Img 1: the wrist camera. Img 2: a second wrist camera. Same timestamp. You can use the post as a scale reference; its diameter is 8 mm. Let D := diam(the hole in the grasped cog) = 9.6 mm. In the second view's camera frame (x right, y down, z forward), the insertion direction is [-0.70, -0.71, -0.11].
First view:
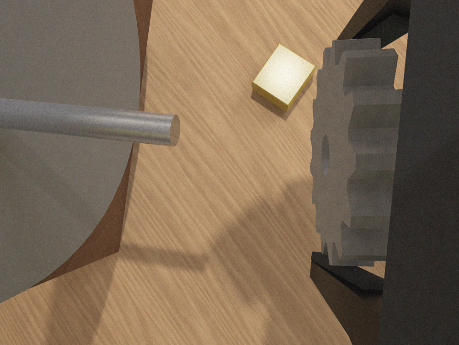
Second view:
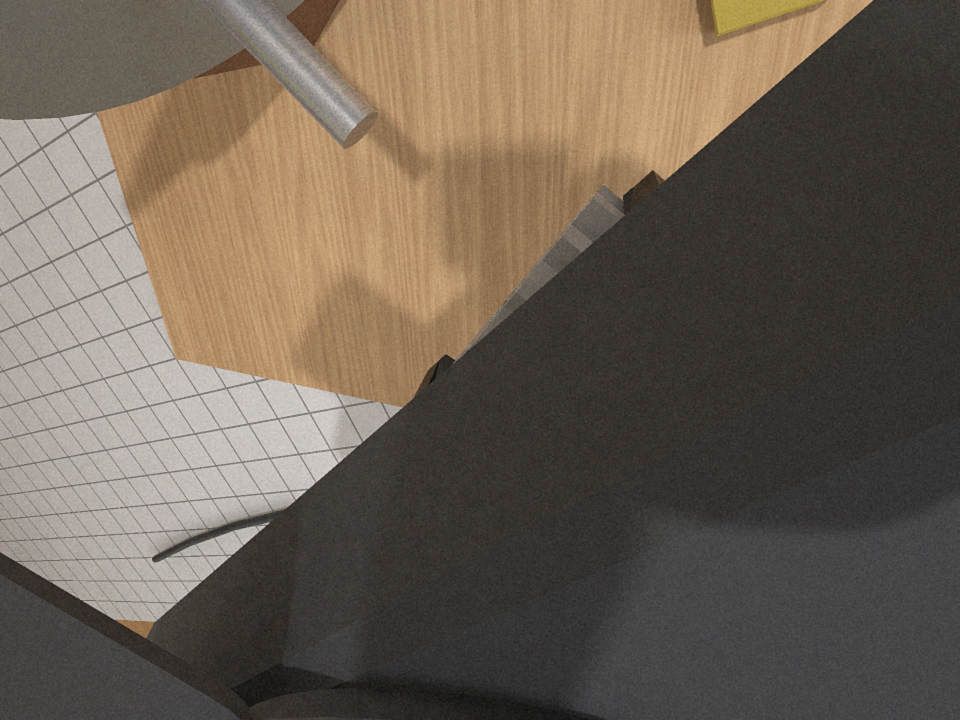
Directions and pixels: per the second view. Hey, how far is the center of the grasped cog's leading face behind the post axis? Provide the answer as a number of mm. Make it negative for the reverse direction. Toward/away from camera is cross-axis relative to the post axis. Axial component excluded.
+1

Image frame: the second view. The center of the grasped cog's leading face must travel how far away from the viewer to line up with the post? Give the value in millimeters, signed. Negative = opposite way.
-1

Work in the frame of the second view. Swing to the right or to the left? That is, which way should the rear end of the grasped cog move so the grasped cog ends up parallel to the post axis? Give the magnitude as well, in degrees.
6° left

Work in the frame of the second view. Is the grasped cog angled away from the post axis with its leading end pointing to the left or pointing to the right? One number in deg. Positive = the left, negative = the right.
+6

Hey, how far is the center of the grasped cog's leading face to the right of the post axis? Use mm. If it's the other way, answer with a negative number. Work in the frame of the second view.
-2

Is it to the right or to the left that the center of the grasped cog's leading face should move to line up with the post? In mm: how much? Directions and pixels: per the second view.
2 mm right

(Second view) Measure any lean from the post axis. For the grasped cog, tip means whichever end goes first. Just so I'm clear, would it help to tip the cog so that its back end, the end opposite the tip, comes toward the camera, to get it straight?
No

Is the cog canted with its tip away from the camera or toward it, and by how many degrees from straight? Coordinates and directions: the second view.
Tip away from the camera, 3°
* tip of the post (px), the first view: (175, 130)
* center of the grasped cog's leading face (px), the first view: (325, 155)
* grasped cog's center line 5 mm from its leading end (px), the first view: (347, 154)
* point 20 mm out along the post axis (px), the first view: (255, 138)
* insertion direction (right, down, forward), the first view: [-0.99, -0.11, 0.13]
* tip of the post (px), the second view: (360, 130)
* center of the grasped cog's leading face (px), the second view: (506, 300)
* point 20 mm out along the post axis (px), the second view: (446, 220)
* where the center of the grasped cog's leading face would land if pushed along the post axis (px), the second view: (352, 141)
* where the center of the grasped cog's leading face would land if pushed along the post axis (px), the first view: (173, 139)

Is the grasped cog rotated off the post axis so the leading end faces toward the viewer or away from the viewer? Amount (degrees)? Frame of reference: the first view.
1° toward
